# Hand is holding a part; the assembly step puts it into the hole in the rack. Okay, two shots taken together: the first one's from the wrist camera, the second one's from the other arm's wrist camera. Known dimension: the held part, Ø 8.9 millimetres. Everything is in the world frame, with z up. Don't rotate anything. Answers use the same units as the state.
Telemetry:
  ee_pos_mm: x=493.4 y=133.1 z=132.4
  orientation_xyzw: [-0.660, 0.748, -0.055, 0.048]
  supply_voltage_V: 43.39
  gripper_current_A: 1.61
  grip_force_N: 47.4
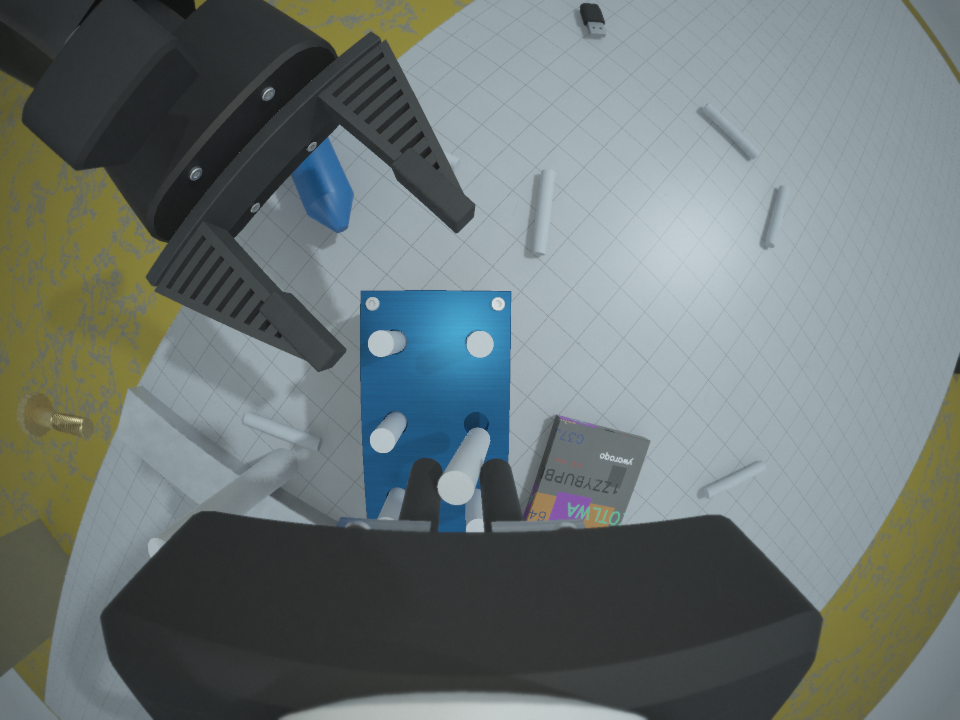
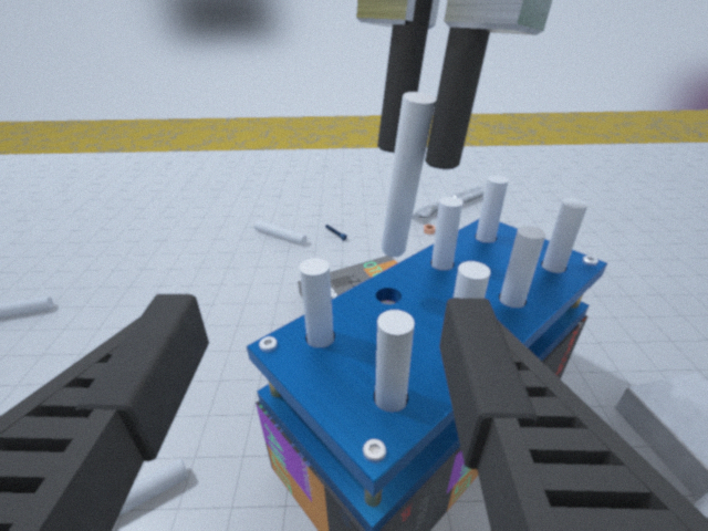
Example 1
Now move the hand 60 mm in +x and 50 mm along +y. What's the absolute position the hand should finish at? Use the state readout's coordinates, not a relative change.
x=553.4 y=183.1 z=132.4
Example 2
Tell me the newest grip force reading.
47.4 N
